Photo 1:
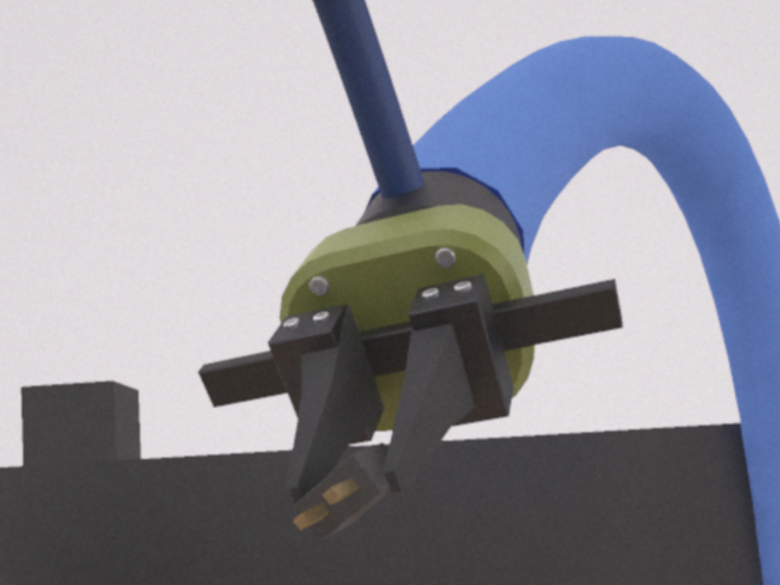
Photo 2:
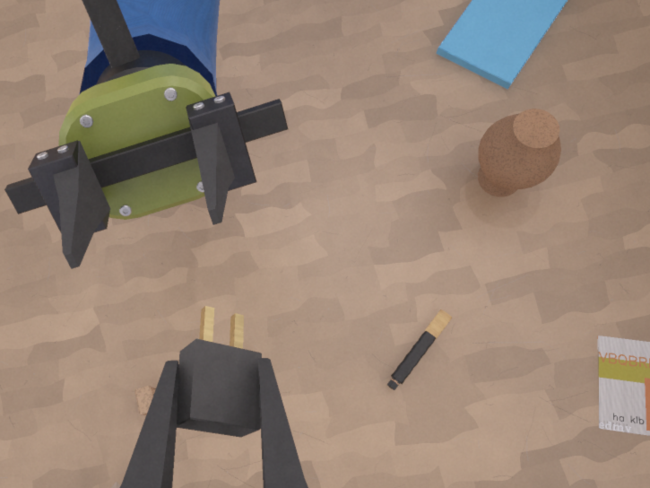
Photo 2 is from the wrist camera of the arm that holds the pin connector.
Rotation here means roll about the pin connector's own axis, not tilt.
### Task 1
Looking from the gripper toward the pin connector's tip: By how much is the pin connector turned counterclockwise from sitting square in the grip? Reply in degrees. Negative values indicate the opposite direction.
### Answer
-29
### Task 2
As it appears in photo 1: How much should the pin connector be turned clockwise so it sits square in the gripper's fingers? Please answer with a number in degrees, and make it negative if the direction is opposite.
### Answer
29
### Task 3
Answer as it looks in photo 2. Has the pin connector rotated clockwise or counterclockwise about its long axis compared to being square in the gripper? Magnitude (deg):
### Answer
clockwise, 29°
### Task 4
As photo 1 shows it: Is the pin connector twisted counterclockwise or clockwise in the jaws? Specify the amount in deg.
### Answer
counterclockwise, 29°
